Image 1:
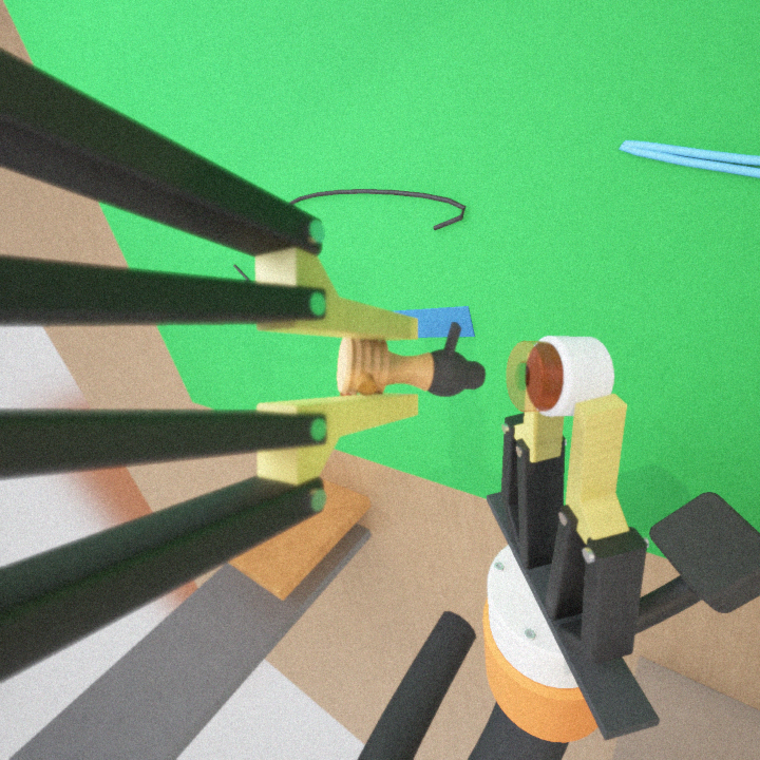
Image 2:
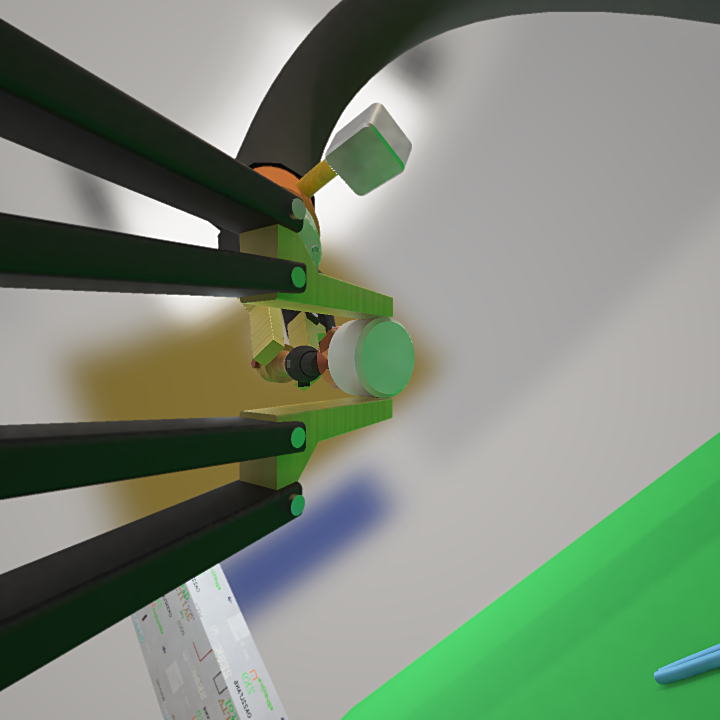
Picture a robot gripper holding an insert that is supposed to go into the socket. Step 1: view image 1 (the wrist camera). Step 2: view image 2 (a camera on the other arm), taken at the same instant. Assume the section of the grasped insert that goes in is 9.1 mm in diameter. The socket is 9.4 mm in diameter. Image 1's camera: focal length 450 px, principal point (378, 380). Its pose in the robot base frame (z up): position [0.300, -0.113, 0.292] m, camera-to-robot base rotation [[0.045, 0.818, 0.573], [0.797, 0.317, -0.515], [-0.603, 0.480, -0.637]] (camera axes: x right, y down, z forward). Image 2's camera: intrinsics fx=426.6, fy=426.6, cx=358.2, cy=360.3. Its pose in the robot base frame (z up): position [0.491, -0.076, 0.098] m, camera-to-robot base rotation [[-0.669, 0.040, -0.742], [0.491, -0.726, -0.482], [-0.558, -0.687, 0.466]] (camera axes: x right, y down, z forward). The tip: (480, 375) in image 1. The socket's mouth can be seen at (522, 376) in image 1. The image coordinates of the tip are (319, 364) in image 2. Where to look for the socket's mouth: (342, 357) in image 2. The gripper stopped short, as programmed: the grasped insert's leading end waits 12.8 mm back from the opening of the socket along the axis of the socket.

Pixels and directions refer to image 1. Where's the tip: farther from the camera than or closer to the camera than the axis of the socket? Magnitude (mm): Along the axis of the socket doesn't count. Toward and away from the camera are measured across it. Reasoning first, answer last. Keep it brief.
Image 1: tip at (480, 375), socket at (522, 376)
Image 2: tip at (319, 364), socket at (342, 357)
Let g be the gap along the axis, d the offset away from image 1's camera, and s the offset downward in image 1
s ≈ -0.2 mm
In image 1 it looks 12.6 mm out along the axis: 0.87 g + 0.49 d = 12.6
In image 2 it looks 2.6 mm across the axis (down is positive): 0.85 d - 0.52 s = 2.6
Solving: g = 12.8 mm, d = 2.9 mm
So: farther, 2.9 mm

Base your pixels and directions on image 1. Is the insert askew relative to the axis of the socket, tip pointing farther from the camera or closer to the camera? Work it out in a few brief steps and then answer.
Tip at (480, 375)
30 mm back along its center line: (389, 368)
If it were straight, that would be at (388, 376)
The difference has a component of 0.9 px closer to the camera
At about 0.72 px/mm, that's 0.9 / 0.72 = 1.2 mm
Its rear end leans asin(1.2 / 30) = 2° that way, so its tip points farther from the camera
So: farther

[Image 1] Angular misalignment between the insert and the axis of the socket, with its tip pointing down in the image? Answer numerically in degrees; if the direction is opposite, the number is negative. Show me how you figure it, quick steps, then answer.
Tip at (480, 375)
30 mm back along its center line: (389, 368)
If it were straight, that would be at (388, 376)
The difference has a component of 7.9 px up in the image
At about 3.31 px/mm, that's 7.9 / 3.31 = 2.4 mm
Its rear end leans asin(2.4 / 30) = 5° that way, so its tip points down in the image
So: 5

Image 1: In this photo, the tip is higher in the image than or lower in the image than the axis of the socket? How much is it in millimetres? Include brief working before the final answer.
Tip at (480, 375), socket at (522, 376)
Gap along the axis ≈ 12.8 mm
Pushed straight in, it lands at (517, 375)
Its miss has a component of 0.7 px up in the image
Scale that way ≈ 3.13 px/mm
Offset = 0.7 / 3.13 = 0.2 mm
So: higher, 0.2 mm
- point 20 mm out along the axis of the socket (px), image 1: (462, 376)
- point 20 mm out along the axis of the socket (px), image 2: (311, 357)
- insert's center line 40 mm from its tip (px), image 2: (276, 363)
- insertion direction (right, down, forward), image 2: [0.63, 0.01, -0.77]
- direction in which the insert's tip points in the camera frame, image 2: [0.56, 0.00, -0.83]
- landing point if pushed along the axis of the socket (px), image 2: (339, 364)

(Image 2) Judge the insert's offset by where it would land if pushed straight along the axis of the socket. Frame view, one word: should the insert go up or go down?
up

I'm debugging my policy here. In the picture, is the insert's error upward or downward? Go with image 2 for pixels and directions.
Downward
